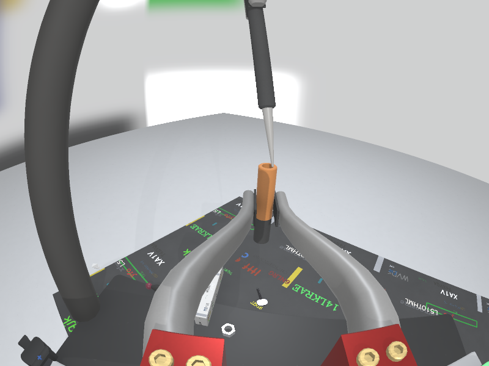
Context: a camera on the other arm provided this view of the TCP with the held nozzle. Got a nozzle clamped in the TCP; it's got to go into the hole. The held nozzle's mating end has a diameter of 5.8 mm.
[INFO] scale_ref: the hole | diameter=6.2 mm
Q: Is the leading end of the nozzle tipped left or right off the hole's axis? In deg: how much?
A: Right, 10°
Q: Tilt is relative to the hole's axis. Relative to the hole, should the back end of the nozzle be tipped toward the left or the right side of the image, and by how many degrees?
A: Toward the right side, 10 degrees
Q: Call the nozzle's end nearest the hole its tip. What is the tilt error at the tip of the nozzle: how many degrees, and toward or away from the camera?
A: 18° toward the camera
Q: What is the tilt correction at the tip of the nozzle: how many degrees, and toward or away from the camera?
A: 18° away from the camera
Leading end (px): [272, 166]
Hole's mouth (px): [267, 166]
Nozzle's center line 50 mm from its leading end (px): [263, 73]
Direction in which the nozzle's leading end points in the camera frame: [0.09, 0.99, 0.13]
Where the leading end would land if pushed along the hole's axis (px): [272, 167]
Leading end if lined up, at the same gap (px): [267, 165]
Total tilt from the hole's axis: 21°
